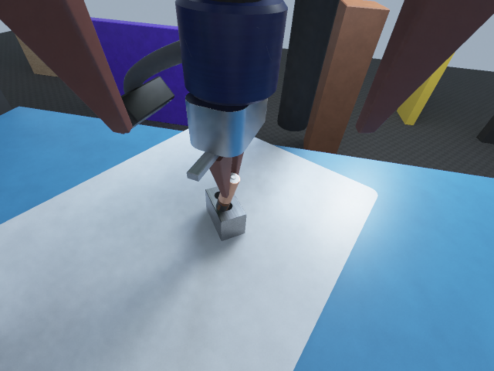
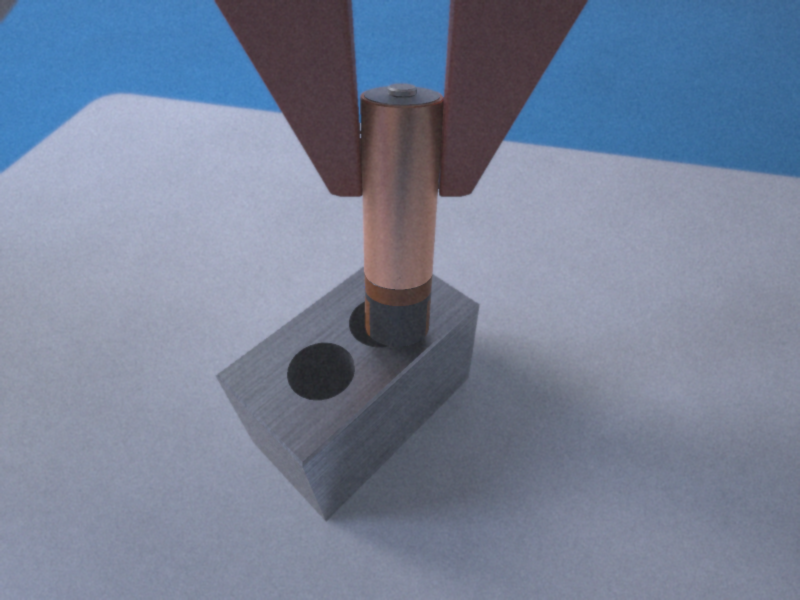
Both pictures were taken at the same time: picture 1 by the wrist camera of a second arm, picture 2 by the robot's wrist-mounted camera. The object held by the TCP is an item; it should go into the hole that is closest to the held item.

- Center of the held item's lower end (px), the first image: [222, 206]
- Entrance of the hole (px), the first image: [226, 205]
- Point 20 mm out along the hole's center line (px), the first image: [226, 193]
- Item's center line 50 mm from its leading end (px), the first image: [233, 177]
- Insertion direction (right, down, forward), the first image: [-0.06, 0.74, 0.67]
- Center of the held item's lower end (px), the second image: [397, 327]
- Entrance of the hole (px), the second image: [380, 321]
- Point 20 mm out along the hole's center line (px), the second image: [375, 260]
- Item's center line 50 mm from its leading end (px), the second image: [402, 94]
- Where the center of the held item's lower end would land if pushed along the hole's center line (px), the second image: [397, 332]
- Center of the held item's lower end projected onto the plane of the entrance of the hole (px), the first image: [222, 207]
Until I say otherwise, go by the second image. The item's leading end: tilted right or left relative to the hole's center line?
Left
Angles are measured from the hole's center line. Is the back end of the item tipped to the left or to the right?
right
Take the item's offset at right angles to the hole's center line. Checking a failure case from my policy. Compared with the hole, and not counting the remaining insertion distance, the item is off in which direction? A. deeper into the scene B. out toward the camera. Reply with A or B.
B
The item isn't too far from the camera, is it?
No, it isn't.
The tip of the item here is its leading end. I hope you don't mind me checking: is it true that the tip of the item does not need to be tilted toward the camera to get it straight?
Yes
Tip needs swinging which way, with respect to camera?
Away from the camera.
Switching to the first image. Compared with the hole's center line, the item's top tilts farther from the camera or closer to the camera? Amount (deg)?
Closer, 9°
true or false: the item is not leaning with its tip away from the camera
false
